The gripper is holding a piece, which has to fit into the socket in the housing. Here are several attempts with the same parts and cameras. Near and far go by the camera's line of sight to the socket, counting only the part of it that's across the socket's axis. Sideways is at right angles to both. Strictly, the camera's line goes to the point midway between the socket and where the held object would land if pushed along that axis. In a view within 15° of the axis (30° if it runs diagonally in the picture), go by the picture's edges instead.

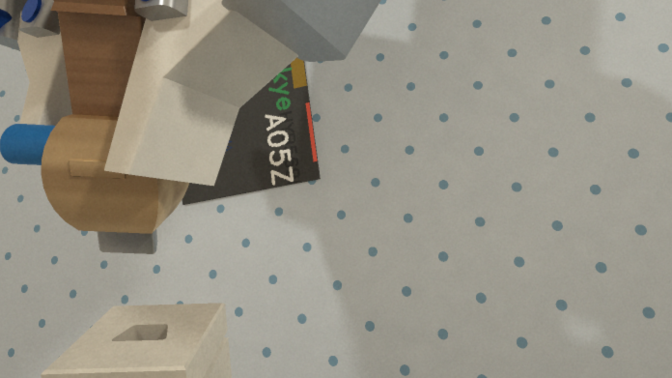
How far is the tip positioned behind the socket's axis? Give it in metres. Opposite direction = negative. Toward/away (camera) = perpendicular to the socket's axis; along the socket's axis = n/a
0.000

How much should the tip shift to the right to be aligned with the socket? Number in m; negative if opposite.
0.000

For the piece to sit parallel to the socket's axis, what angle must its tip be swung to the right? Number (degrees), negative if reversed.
+0.7
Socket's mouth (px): (144, 332)
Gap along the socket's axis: 0.015 m

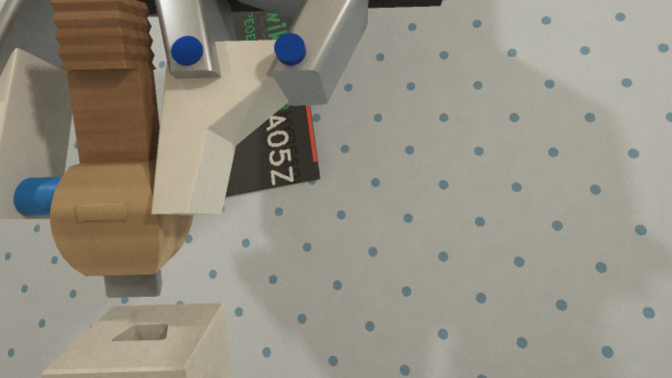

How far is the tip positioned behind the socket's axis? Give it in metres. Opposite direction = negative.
0.000

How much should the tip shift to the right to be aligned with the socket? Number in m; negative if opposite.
0.000

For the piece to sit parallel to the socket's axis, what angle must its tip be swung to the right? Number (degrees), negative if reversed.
0.0
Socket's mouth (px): (144, 332)
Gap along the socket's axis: 0.008 m

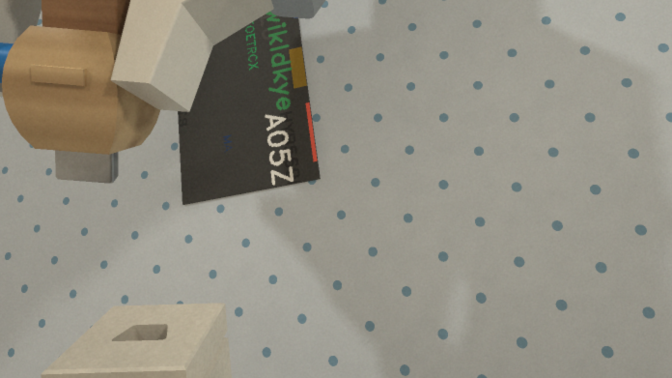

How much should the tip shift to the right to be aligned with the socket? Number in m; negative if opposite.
+0.004

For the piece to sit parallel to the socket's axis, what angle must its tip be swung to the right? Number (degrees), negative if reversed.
+5.5
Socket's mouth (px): (144, 332)
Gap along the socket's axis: 0.027 m

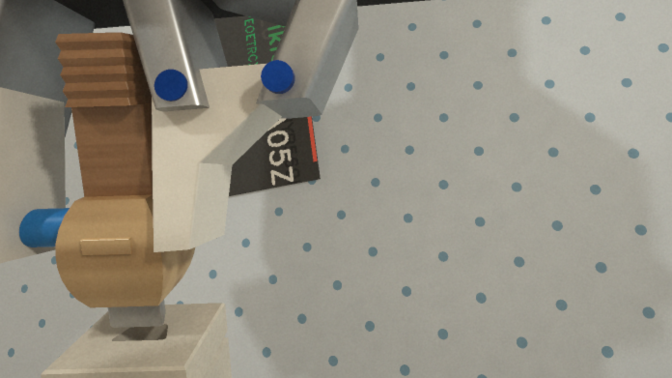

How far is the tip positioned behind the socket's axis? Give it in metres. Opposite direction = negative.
0.000

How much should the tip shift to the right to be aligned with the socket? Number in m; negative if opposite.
0.000

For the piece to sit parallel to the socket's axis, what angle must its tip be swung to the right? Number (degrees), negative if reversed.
0.0
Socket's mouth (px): (144, 332)
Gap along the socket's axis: 0.002 m

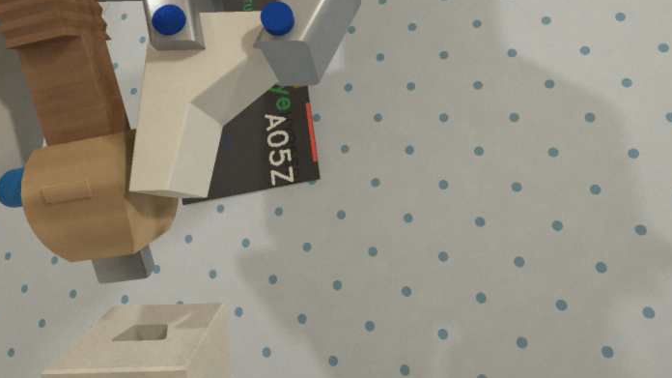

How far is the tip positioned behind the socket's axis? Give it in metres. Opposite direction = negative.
-0.003

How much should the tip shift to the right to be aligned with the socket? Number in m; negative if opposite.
+0.001

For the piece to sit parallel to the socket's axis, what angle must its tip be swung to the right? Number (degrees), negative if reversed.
-7.7
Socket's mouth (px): (144, 332)
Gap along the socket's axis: 0.012 m

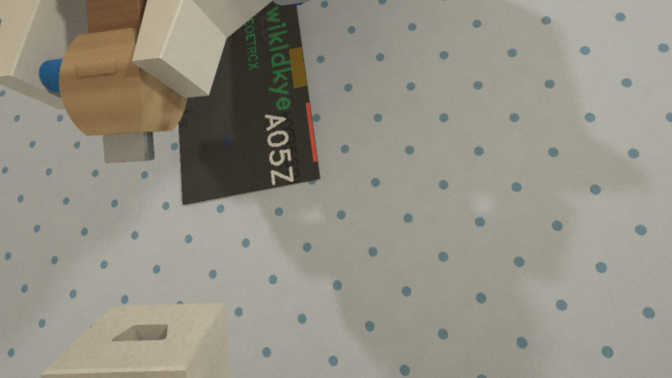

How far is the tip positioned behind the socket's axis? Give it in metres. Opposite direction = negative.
+0.009

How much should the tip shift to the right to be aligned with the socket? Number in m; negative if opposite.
-0.002

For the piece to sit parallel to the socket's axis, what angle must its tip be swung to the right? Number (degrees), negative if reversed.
+2.1
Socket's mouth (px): (144, 332)
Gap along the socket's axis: 0.028 m

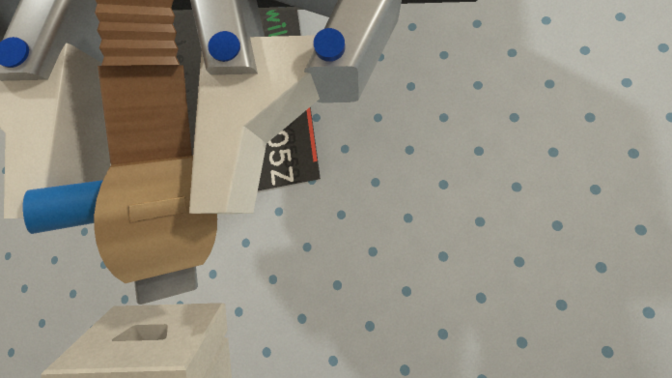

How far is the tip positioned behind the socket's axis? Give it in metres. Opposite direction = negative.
-0.004

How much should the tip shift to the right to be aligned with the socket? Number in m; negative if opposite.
-0.004

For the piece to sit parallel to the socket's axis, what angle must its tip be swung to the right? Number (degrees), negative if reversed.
0.0
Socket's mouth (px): (144, 332)
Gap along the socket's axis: 0.008 m

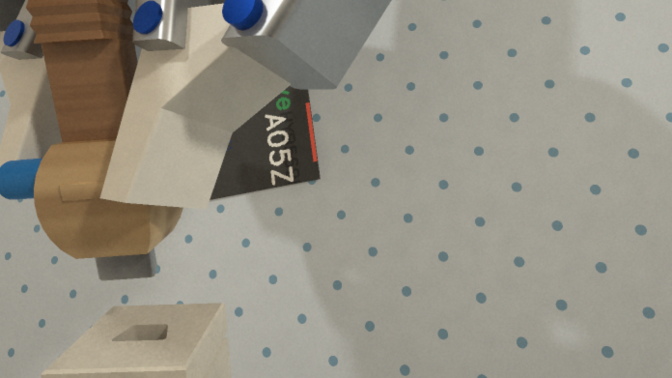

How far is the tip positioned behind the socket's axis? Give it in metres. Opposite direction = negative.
-0.001

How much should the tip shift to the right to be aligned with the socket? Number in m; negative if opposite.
0.000

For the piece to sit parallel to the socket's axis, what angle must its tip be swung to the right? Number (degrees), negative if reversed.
-2.8
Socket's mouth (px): (144, 332)
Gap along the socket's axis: 0.012 m
